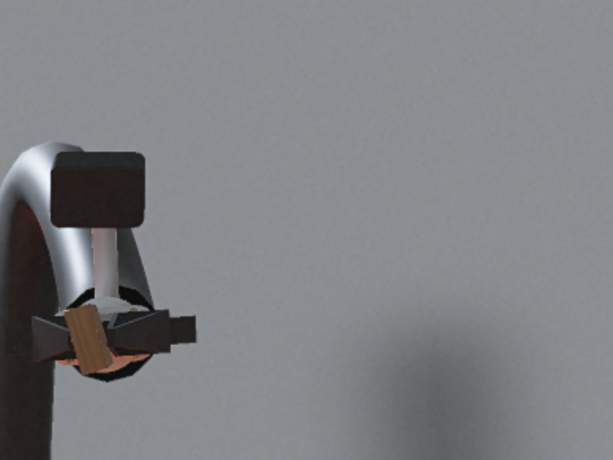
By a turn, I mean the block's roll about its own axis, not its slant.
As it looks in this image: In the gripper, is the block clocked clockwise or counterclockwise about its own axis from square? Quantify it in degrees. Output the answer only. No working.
14.8° counterclockwise
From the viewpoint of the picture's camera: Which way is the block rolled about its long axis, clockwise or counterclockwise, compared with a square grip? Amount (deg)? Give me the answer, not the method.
14.8° counterclockwise
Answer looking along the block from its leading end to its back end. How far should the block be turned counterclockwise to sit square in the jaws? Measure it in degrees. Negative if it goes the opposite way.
-14.8
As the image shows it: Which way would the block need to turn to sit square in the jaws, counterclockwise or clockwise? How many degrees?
14.8° clockwise
